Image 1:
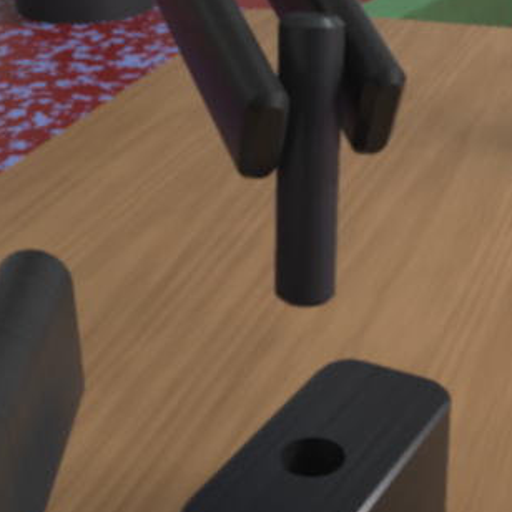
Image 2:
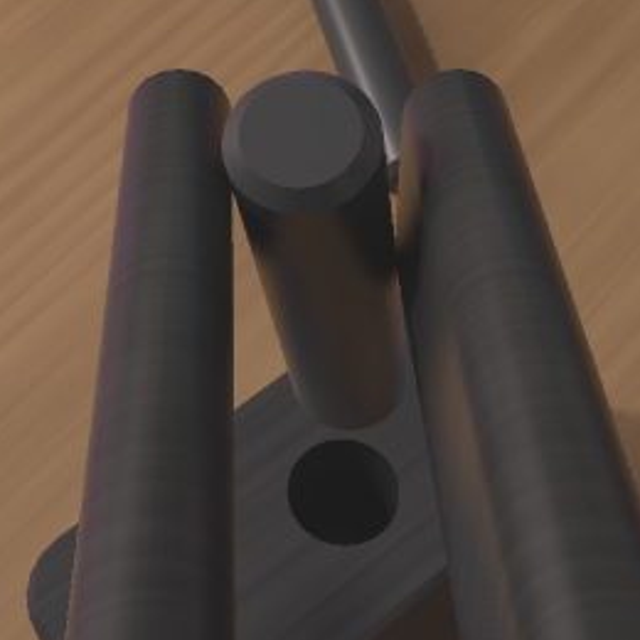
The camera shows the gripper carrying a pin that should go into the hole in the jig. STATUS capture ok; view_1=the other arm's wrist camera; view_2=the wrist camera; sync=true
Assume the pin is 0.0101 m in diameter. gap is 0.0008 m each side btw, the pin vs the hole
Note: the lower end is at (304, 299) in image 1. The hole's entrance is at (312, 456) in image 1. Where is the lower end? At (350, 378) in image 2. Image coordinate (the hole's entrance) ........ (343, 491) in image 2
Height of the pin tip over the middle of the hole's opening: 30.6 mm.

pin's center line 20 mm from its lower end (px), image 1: (307, 181)
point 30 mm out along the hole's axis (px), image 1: (309, 308)
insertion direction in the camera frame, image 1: [0.01, 0.88, 0.47]
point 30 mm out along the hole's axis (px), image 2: (351, 357)
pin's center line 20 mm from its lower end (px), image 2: (332, 291)
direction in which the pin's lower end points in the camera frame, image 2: [0.14, 0.48, 0.87]
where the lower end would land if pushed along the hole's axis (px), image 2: (342, 512)
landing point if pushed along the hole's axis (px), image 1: (308, 449)

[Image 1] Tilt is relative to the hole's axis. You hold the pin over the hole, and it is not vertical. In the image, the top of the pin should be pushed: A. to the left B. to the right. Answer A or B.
A

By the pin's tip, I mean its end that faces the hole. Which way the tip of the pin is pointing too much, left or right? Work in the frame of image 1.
It points too much to the left.

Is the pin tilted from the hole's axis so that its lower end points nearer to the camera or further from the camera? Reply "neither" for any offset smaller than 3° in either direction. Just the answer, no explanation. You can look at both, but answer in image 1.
nearer

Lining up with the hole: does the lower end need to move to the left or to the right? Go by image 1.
right

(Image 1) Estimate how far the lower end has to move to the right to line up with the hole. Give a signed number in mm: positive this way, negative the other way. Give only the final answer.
1

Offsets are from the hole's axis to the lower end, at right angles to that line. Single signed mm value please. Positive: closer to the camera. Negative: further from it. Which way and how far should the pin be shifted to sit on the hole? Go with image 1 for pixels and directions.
2
